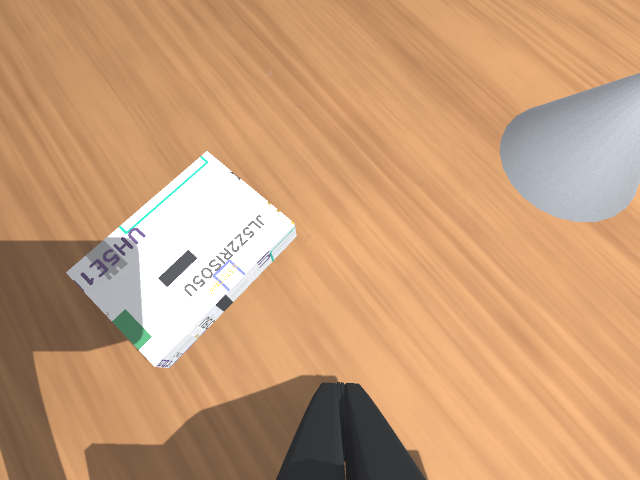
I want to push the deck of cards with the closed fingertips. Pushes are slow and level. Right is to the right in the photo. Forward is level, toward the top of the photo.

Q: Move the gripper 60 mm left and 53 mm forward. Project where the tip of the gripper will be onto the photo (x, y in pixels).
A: (209, 273)

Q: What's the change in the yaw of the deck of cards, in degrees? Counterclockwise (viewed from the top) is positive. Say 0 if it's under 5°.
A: 0
